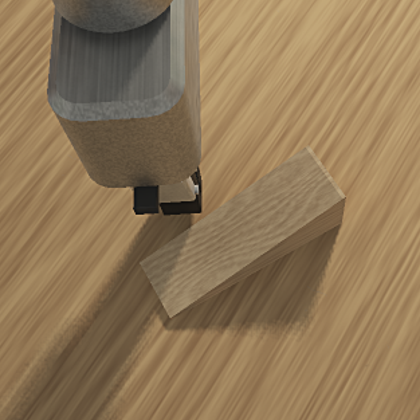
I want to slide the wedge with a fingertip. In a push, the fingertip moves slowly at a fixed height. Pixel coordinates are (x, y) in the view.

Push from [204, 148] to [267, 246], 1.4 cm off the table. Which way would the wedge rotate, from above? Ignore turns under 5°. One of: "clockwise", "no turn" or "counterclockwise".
counterclockwise
